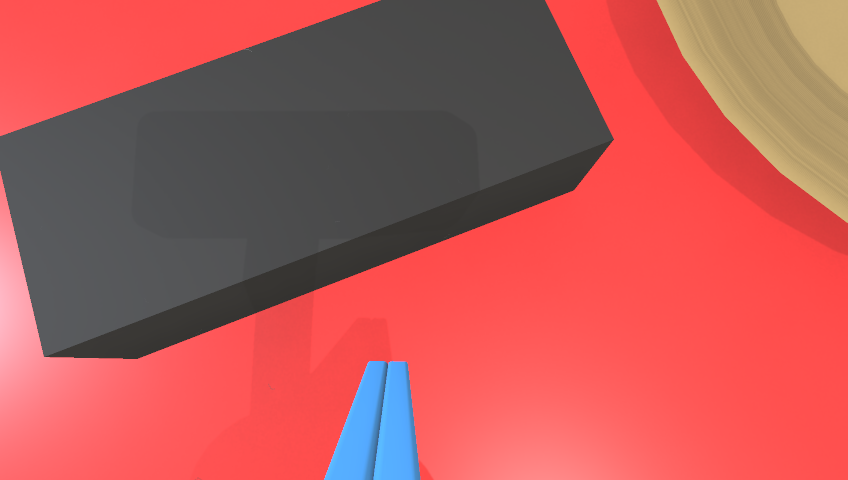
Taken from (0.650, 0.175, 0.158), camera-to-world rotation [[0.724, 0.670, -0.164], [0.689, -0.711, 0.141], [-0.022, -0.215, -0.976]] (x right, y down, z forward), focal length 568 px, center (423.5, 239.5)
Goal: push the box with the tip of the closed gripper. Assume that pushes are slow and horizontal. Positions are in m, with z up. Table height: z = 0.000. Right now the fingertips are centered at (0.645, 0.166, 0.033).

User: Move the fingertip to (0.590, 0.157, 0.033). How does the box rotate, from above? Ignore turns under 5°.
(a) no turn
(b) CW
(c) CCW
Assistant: b

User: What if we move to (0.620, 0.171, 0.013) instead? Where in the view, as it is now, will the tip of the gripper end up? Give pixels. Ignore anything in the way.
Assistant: (341, 295)

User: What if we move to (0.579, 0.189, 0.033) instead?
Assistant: (259, 111)

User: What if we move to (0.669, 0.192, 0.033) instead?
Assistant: (554, 370)

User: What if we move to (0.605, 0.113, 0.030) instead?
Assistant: (86, 433)
